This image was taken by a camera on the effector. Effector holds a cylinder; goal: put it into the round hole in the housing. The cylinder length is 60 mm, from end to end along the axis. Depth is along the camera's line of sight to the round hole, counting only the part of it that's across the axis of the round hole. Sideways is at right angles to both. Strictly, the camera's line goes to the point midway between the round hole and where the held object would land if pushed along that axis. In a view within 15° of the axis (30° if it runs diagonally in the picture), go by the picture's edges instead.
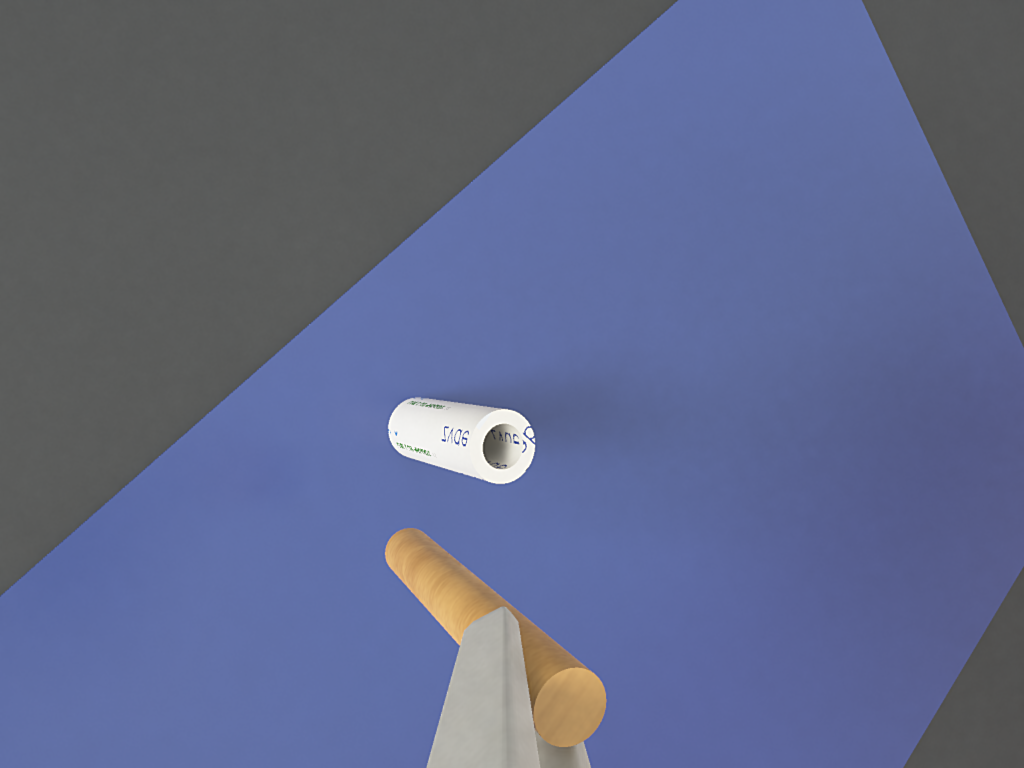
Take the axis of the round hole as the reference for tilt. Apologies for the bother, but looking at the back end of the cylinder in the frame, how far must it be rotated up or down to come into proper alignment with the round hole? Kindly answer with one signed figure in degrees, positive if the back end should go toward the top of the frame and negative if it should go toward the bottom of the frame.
+4.0°

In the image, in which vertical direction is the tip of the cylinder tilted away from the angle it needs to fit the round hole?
Up

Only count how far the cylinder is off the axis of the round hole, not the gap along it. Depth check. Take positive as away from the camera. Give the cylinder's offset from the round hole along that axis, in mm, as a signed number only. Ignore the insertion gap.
-12.1

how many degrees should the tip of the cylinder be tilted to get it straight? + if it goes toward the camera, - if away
+6.8°

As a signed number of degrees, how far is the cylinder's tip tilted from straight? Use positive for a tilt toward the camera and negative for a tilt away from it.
-6.8°

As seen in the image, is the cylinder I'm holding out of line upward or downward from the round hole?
downward
